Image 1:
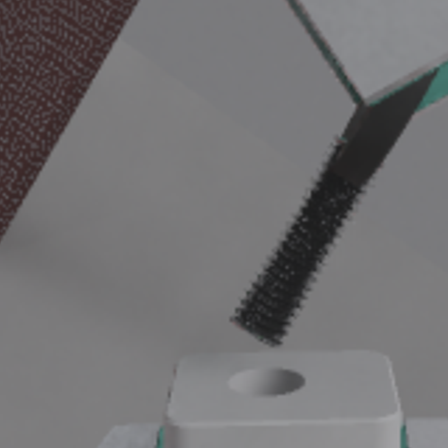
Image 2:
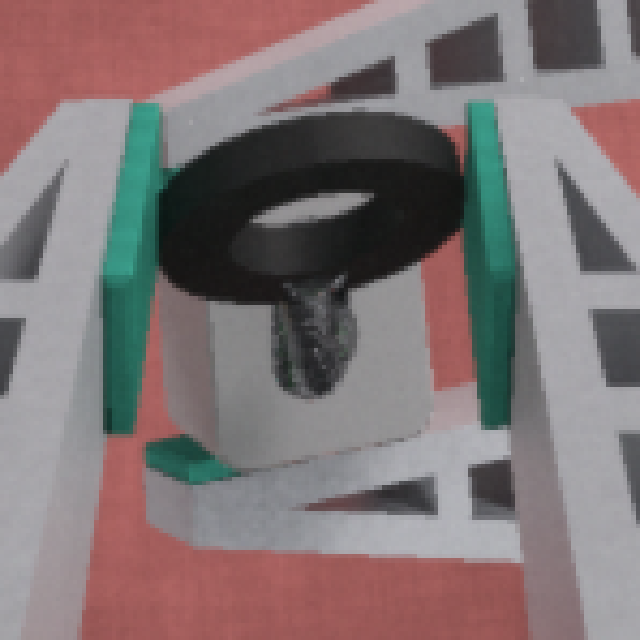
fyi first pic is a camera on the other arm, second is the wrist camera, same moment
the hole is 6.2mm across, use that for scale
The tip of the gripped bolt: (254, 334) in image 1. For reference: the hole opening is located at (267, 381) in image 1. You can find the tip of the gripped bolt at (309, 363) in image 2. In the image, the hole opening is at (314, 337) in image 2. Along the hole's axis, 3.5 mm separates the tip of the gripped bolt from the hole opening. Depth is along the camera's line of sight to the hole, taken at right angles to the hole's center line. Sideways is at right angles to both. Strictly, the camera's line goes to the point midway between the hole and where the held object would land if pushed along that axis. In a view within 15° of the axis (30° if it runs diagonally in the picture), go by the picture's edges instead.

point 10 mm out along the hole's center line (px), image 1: (267, 259)
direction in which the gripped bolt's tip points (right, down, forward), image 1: [-0.50, 0.86, -0.13]
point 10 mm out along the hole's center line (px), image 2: (358, 357)
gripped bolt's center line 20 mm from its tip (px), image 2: (311, 232)
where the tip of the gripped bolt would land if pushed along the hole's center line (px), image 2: (295, 356)
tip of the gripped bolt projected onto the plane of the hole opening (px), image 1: (254, 375)
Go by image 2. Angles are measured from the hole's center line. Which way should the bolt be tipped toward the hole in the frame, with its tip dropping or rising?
rising
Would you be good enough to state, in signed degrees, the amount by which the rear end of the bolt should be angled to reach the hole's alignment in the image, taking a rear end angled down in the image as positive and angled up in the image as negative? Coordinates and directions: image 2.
+19°
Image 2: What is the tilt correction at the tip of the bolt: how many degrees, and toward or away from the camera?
27° toward the camera
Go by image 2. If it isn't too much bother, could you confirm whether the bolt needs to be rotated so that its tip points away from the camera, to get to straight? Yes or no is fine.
No
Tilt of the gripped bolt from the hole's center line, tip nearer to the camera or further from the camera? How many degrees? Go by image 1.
12 degrees nearer
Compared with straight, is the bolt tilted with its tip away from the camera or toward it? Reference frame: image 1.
It's tilted with its tip toward the camera.
